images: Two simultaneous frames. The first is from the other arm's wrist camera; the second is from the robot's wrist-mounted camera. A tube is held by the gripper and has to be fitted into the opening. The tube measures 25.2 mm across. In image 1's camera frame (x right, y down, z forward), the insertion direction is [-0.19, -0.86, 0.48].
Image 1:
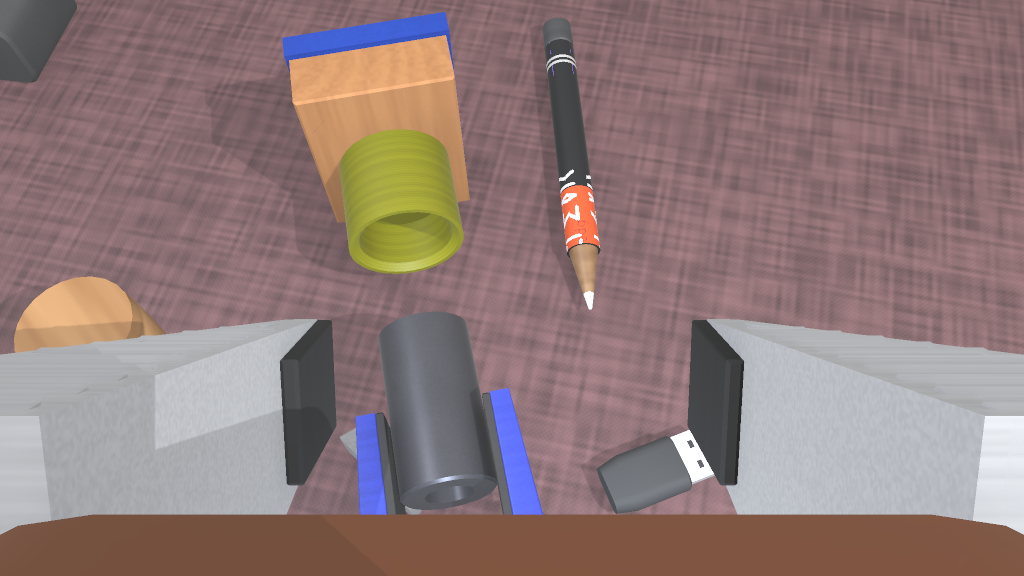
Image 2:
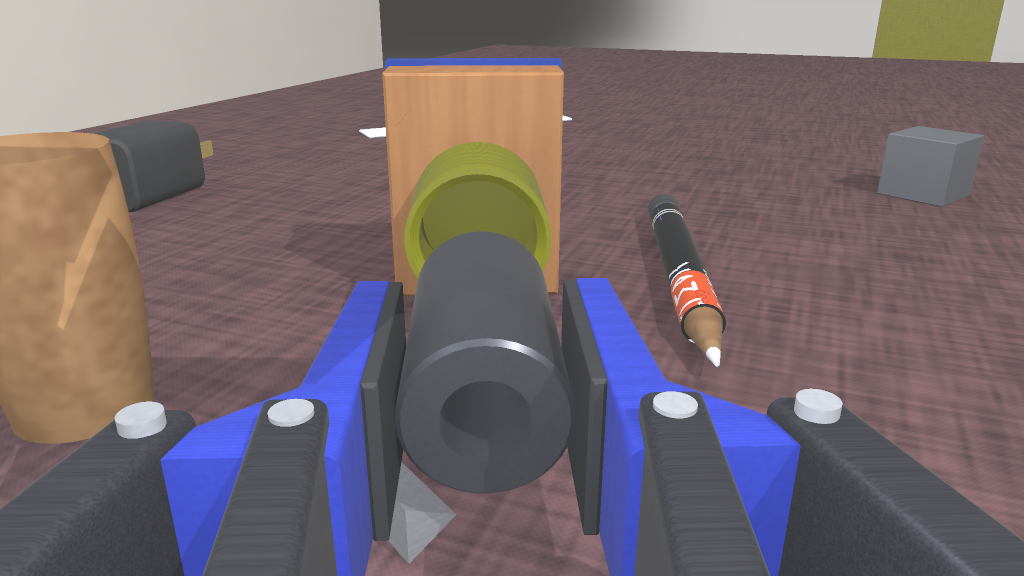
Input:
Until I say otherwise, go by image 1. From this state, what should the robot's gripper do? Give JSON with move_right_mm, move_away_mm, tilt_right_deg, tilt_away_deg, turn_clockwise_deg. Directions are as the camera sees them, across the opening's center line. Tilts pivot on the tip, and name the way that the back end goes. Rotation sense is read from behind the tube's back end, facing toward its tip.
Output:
{"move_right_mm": -0.6, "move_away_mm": -0.1, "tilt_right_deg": 0, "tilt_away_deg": 0, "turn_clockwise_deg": 0}
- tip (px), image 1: (423, 333)
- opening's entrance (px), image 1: (406, 243)
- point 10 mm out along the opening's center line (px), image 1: (411, 272)
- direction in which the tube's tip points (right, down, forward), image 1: [-0.20, -0.86, 0.48]
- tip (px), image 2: (481, 292)
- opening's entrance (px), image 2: (478, 241)
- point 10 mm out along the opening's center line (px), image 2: (478, 256)
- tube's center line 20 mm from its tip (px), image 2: (483, 338)
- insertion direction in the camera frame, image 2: [-0.04, -0.38, 0.92]
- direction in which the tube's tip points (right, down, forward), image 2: [-0.05, -0.38, 0.92]
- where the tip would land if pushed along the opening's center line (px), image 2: (480, 241)
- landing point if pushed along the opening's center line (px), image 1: (408, 243)

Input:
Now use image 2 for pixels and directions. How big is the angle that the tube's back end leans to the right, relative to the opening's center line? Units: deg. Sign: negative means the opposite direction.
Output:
0
